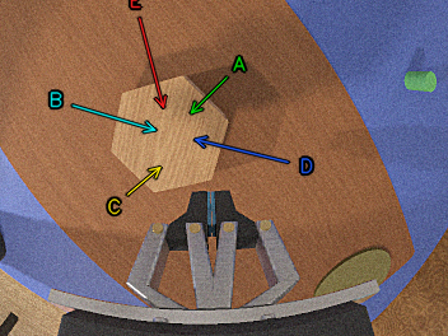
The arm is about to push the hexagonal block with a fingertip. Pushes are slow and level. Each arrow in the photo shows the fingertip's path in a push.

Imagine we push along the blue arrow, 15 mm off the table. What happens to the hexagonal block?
It slides along with almost no turn.

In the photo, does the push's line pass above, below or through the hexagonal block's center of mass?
Through it

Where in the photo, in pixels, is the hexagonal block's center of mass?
(169, 133)

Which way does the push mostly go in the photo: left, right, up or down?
left

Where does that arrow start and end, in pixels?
From (288, 162) to (195, 139)
